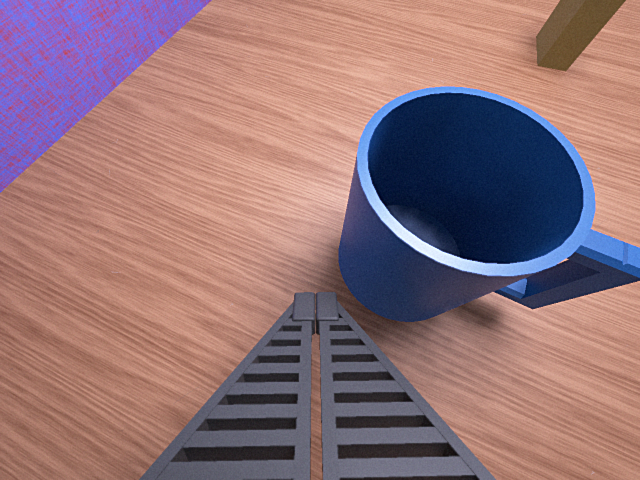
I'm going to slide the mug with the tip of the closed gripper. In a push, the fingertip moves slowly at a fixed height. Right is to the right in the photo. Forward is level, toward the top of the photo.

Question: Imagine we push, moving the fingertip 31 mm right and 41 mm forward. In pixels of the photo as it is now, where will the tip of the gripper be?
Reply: [385, 209]

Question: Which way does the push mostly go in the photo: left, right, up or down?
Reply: up

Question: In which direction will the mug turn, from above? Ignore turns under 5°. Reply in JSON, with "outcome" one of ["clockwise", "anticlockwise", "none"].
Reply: {"outcome": "clockwise"}
